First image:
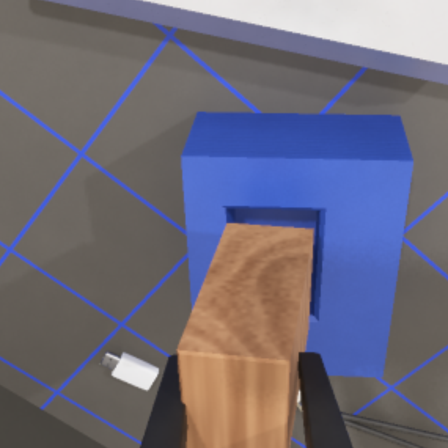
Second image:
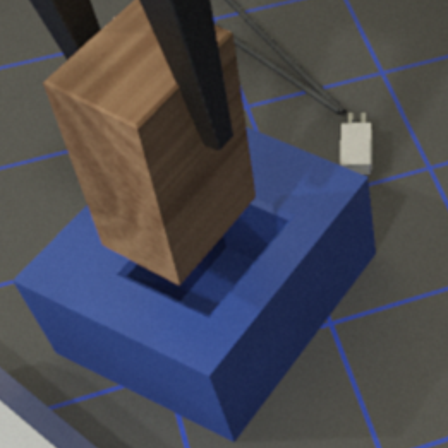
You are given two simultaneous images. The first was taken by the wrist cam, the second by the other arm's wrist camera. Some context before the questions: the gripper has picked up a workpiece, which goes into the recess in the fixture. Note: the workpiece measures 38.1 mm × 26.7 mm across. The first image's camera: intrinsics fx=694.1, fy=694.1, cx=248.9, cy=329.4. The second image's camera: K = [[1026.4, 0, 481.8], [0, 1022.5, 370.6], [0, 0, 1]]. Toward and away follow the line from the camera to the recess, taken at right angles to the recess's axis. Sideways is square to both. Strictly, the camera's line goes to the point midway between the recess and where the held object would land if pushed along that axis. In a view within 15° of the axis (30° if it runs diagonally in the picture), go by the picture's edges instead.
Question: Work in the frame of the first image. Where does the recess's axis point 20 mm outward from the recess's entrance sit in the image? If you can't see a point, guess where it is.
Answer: (269, 299)
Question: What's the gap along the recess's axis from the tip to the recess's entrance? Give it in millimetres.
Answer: 17.8 mm
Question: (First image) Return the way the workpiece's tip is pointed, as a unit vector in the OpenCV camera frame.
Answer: [0.16, -0.59, 0.79]
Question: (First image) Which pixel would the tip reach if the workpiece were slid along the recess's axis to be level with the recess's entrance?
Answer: (272, 249)
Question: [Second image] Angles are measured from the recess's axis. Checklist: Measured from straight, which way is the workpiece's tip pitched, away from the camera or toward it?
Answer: The tip is pitched 4° away from the camera.
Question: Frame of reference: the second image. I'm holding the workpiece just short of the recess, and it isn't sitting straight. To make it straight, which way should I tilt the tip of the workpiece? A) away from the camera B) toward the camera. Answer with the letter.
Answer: B
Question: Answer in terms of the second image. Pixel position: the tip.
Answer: (181, 221)
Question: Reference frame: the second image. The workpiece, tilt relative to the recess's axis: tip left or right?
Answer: Left
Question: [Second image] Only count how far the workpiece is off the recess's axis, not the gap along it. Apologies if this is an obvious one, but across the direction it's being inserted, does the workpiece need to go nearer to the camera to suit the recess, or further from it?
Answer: further
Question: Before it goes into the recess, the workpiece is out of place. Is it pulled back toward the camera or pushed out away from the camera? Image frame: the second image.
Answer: Pulled back
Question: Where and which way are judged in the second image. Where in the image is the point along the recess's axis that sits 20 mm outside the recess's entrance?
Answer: (194, 201)
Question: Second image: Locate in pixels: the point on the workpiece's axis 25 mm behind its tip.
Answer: (167, 165)
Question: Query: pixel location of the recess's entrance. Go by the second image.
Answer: (207, 244)
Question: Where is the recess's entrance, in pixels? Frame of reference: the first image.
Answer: (271, 267)
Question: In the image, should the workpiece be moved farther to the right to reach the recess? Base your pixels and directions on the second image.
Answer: Yes
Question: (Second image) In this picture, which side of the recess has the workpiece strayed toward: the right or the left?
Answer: It has strayed toward the left.
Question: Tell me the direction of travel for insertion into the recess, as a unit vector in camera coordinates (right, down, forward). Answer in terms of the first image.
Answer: [0.07, -0.60, 0.80]
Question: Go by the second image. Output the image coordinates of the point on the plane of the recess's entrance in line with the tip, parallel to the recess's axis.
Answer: (194, 259)
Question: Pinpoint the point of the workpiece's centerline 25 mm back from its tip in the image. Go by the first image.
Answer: (258, 323)
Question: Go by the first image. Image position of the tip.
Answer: (269, 277)
